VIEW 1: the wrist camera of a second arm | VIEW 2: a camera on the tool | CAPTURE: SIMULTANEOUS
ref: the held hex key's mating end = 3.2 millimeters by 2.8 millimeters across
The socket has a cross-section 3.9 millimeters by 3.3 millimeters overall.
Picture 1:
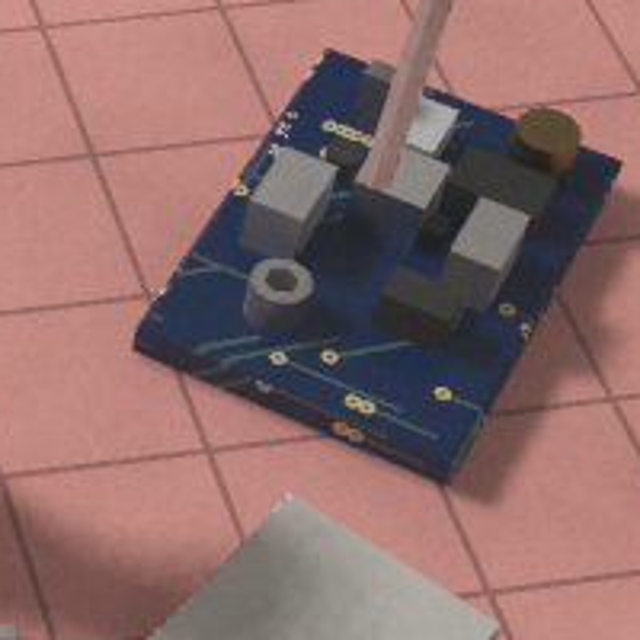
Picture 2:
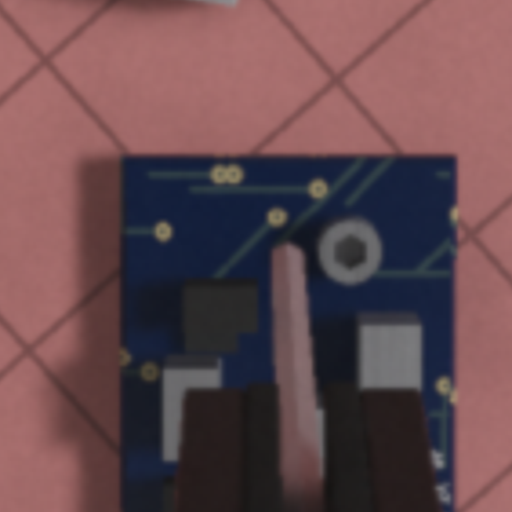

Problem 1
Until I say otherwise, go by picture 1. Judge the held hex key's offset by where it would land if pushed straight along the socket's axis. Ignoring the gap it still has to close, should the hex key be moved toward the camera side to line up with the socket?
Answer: No
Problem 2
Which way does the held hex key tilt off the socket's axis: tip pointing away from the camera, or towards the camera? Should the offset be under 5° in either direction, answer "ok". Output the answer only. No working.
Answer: Towards
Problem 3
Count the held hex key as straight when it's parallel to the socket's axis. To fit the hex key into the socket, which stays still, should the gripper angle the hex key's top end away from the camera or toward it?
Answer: Angle the top end 7 degrees toward the camera.
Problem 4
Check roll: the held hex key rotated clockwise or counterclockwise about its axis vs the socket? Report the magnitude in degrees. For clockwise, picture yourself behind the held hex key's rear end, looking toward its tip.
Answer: Can't tell exactly from this view: probably between 4° clockwise and 24° counterclockwise. I'd look again from closer, or from another side.
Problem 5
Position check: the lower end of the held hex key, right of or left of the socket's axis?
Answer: Right
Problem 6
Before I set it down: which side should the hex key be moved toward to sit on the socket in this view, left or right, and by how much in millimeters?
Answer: Left, 6 millimeters
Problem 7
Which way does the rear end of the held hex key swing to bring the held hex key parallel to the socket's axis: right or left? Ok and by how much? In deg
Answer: 2° left
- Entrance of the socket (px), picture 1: [281, 280]
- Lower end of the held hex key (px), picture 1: [375, 182]
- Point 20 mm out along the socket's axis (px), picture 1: [318, 145]
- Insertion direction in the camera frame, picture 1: [-0.01, 0.65, 0.76]
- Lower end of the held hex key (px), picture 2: [286, 258]
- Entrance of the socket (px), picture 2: [350, 252]
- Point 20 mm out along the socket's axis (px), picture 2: [362, 287]
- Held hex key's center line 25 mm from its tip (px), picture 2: [292, 350]
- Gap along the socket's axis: 21 mm
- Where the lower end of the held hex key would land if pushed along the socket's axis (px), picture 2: [282, 225]
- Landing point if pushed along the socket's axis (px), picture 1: [334, 323]
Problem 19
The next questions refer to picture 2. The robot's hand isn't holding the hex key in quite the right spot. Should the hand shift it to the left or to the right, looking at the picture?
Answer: It should shift it to the right.
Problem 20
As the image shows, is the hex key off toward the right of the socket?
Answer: No
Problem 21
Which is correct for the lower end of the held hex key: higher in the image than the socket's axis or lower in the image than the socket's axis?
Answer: Higher
